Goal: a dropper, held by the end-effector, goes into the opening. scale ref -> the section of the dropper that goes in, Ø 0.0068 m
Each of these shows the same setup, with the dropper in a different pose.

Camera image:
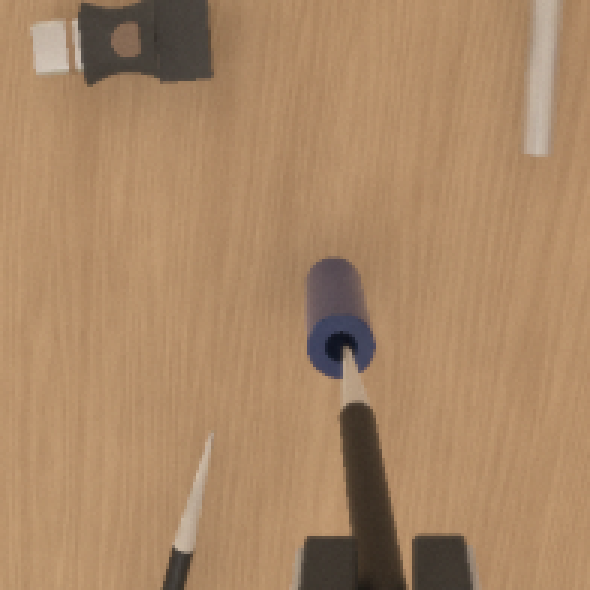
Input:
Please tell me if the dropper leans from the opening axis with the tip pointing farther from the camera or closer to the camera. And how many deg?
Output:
0 degrees

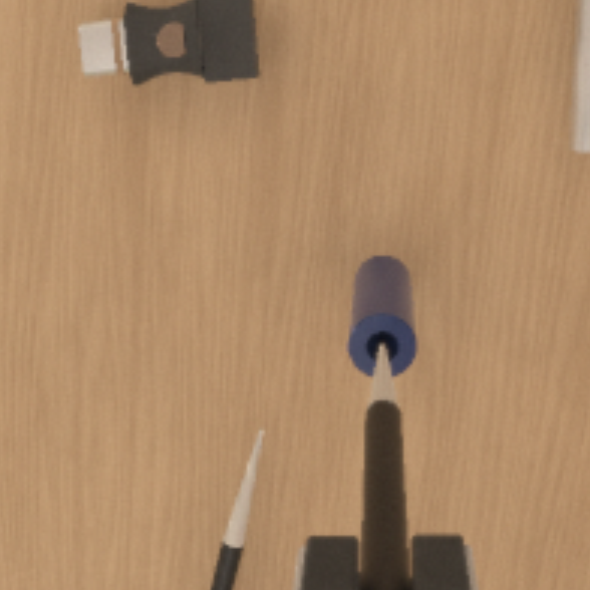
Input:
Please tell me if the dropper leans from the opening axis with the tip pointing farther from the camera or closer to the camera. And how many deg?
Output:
0 degrees

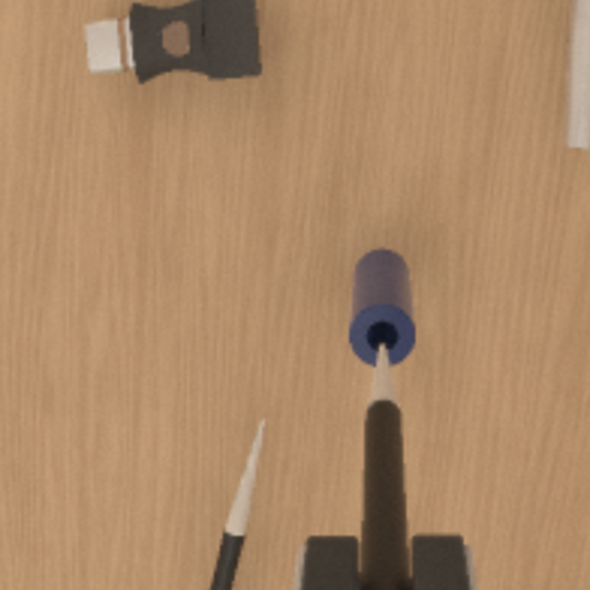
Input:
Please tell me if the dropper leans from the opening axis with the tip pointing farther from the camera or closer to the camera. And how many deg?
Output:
0 degrees

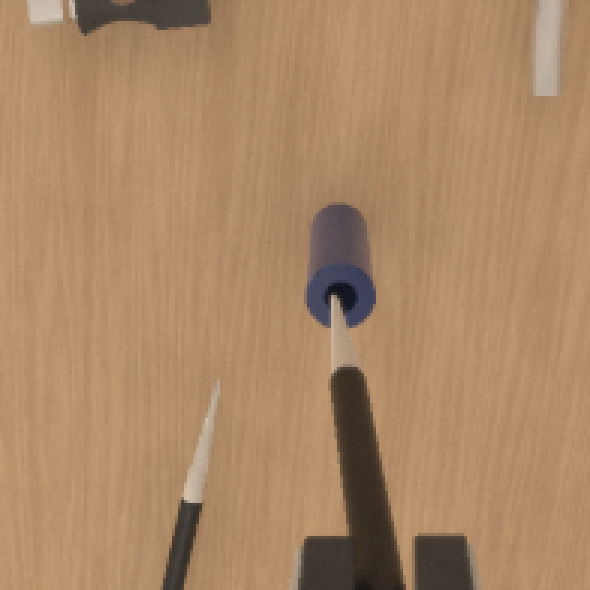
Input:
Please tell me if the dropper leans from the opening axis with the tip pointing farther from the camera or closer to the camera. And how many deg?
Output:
4 degrees closer

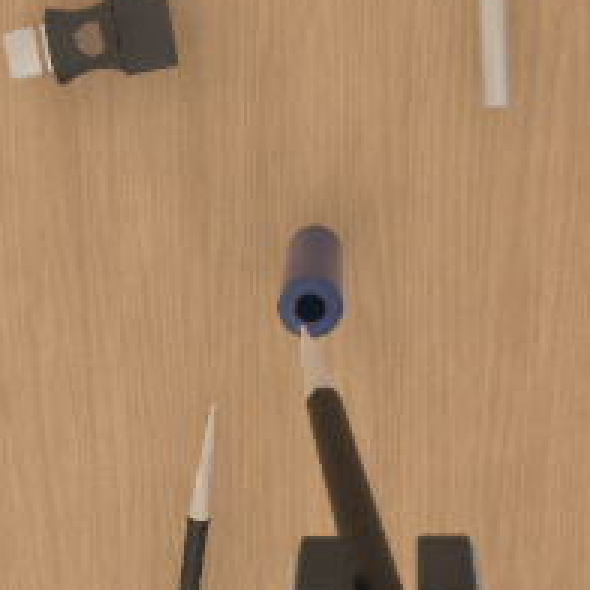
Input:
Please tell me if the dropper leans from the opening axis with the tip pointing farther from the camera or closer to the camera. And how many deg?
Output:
1 degree closer
